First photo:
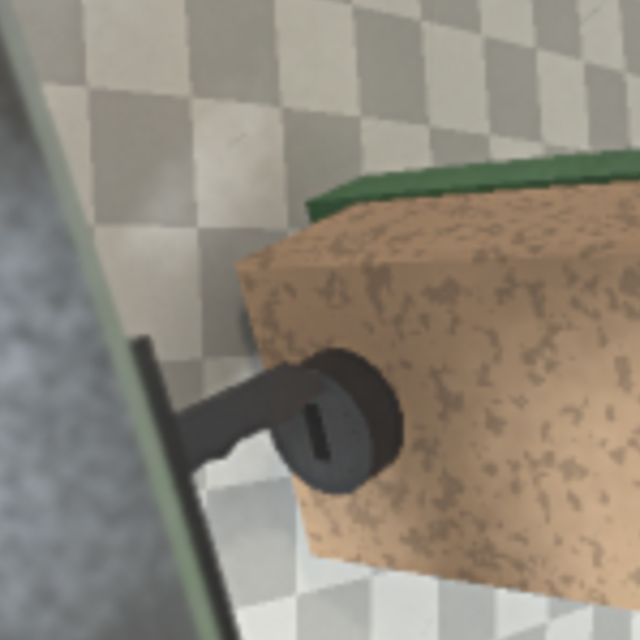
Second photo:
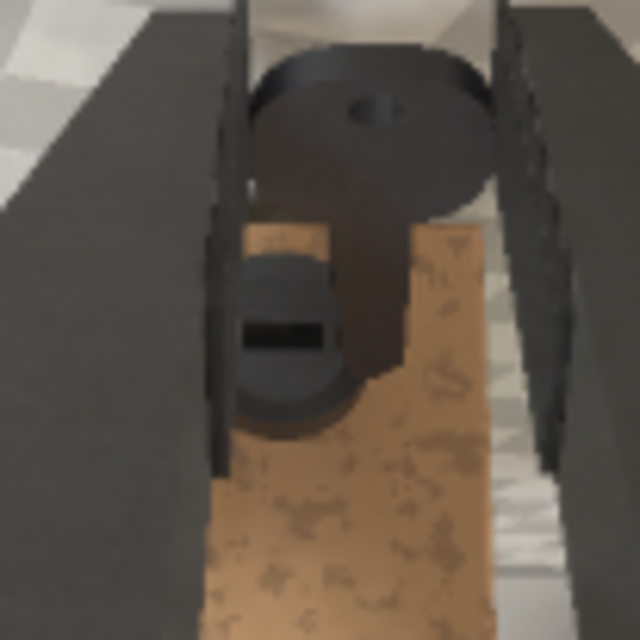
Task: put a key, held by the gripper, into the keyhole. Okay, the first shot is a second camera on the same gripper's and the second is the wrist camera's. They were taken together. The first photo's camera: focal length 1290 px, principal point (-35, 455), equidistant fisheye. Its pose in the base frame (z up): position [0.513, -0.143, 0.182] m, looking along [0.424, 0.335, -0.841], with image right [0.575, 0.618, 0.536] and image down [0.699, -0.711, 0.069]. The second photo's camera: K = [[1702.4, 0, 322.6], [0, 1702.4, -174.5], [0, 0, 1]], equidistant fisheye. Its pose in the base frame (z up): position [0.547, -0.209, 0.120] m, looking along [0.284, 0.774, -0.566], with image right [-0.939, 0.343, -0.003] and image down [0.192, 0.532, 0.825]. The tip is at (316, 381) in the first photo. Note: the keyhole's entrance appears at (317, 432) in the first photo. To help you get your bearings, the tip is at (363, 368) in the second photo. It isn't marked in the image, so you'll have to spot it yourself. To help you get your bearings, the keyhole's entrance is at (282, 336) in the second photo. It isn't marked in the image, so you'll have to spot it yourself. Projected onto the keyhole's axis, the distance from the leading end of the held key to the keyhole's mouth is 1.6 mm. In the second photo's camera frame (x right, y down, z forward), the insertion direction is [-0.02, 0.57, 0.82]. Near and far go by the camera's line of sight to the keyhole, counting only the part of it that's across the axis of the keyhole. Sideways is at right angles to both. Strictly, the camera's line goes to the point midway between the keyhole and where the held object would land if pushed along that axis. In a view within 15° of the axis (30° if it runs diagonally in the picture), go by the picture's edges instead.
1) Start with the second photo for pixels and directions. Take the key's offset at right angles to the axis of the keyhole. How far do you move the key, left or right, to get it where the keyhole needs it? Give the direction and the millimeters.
8.2 mm left

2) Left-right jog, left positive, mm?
8.2 mm

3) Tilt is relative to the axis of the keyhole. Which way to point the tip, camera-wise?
Away from the camera.

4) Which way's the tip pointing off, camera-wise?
Toward the camera.

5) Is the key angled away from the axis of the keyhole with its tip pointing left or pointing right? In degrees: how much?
Right, 2°

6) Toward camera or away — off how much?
3.2 mm toward the camera.

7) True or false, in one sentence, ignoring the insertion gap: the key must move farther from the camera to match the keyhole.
True, it must move farther from the camera.
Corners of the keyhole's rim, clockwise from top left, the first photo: (301, 403), (318, 404), (332, 461), (315, 460)
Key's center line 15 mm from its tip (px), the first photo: (219, 428)
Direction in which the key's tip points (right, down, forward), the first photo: [0.88, -0.40, 0.25]
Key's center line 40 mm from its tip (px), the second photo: (372, 113)
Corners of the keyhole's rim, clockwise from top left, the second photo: (241, 321), (322, 322), (322, 350), (240, 349)
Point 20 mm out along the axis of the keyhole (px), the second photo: (282, 269)
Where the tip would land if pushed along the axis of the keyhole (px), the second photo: (362, 373)
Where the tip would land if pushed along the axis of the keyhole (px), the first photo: (324, 376)

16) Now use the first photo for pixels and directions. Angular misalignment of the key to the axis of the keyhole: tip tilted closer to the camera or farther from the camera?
Closer

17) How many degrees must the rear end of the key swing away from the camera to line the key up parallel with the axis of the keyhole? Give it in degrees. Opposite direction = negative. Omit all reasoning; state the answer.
-13

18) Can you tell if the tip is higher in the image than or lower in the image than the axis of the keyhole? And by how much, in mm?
Higher, 5.5 mm
